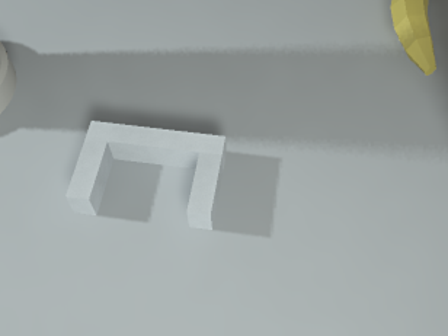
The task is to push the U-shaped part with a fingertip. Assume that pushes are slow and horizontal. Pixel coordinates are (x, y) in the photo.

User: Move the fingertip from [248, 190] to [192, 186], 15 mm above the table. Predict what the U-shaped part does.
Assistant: It slides, and turns clockwise by about 10° (seen from above).

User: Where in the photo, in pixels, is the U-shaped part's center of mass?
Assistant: [153, 164]

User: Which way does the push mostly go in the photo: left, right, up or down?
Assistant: left
